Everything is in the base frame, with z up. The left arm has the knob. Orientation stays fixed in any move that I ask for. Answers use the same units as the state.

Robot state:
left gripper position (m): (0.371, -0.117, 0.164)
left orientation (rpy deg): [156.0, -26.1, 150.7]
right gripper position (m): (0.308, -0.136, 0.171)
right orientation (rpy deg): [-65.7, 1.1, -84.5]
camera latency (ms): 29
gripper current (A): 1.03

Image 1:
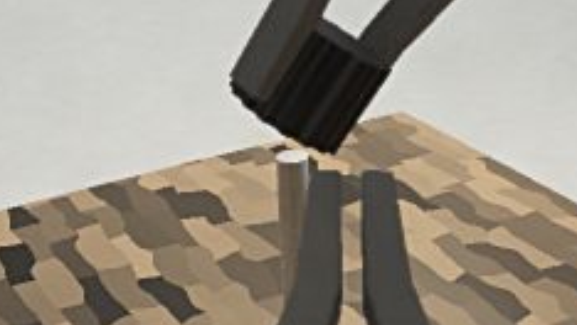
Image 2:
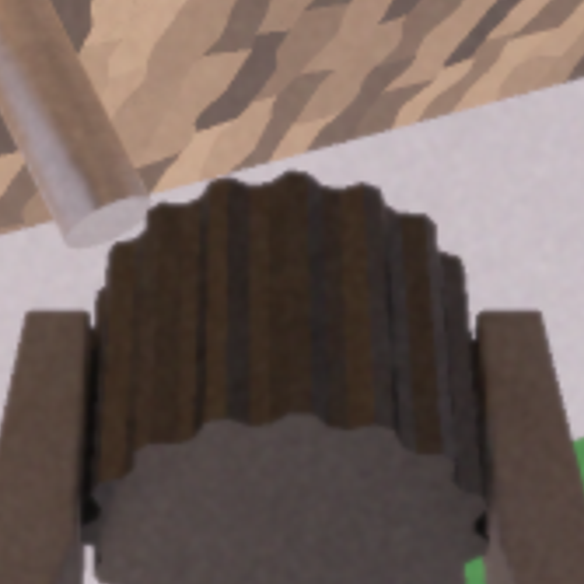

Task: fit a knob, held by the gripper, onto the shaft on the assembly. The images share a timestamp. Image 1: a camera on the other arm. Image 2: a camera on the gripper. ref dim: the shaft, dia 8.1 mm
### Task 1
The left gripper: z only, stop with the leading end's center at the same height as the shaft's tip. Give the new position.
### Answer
(0.371, -0.117, 0.150)

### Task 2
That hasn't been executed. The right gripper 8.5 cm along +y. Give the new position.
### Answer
(0.308, -0.051, 0.171)

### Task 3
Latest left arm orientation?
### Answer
[156.0, -26.1, 150.7]
